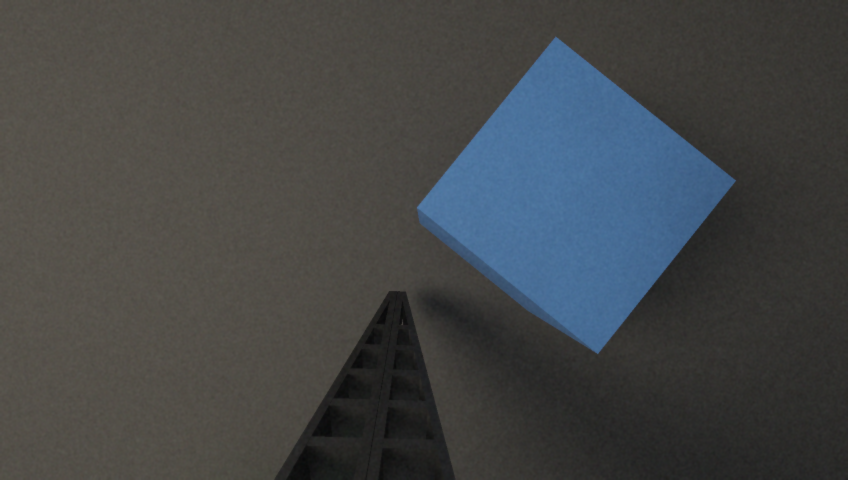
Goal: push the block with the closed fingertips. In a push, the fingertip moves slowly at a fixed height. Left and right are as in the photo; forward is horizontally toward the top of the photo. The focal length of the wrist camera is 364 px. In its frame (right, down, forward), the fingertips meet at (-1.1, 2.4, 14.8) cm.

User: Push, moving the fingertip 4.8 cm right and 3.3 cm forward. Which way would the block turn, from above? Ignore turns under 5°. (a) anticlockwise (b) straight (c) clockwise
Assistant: b
